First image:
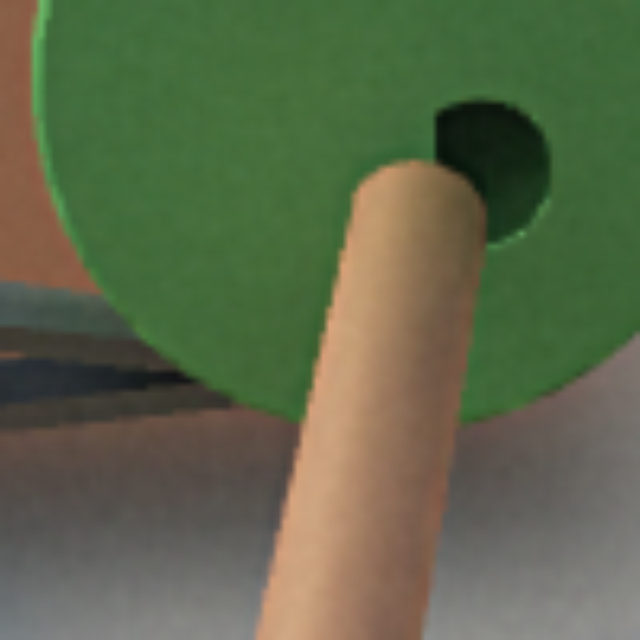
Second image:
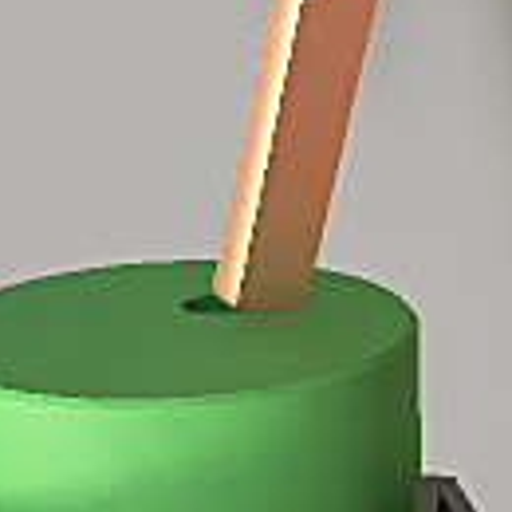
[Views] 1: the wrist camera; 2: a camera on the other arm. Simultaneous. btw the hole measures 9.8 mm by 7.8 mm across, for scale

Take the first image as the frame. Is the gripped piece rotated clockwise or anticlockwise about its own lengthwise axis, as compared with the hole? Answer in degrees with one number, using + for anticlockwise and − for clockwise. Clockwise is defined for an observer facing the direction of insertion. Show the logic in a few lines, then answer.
Across its leading end, its midline runs from (366, 241) to (468, 206)
Matched to the hole, that would run from (362, 220) to (472, 227)
So it's rolled about 25° anticlockwise
Final answer: +25
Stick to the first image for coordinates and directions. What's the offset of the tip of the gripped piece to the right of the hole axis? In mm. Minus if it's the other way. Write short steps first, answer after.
Leading end at (417, 223), hole at (477, 175)
Gap along the axis ≈ 1.8 mm
Pushed straight in, it lands at (415, 215)
Its miss has a component of 70.9 px to the left
Scale that way ≈ 15.39 px/mm
Offset = 70.9 / 15.39 = 4.6 mm
Final answer: -4.6
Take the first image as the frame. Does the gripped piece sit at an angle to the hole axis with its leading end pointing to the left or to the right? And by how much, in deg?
13 deg right
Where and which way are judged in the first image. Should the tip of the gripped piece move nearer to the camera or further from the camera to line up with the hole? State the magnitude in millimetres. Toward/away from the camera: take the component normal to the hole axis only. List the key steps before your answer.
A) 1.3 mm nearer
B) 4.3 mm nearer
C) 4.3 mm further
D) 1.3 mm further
The first image: leading end at (417, 223), hole at (477, 175)
The second image: leading end at (259, 295), hole at (233, 303)
Let g be the gap along the axis, d the offset away from the first image's camera, and s the offset to the right in the first image
s ≈ -4.6 mm
In the first image it looks 1.6 mm out along the axis: 0.28 g + 0.96 d + 0.04 s = 1.6
In the second image it looks 0.6 mm out along the axis: 0.96 g + 0.08 d + 0.26 s = 0.6
Solving: g = 1.8 mm, d = 1.3 mm
Final answer: A
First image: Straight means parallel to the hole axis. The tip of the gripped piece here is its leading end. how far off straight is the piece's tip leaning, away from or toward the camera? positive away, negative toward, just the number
-10°
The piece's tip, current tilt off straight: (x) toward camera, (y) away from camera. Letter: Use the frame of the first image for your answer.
x
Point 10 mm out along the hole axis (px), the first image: (491, 219)
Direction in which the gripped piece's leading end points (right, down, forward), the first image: [0.16, -0.67, 0.72]
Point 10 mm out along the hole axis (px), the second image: (228, 205)
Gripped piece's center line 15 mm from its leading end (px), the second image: (290, 153)
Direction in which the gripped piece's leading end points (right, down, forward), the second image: [-0.25, 0.87, 0.43]
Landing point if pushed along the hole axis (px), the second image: (260, 313)
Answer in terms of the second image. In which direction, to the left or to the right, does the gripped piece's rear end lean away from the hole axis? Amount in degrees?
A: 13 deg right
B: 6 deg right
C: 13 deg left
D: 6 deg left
A
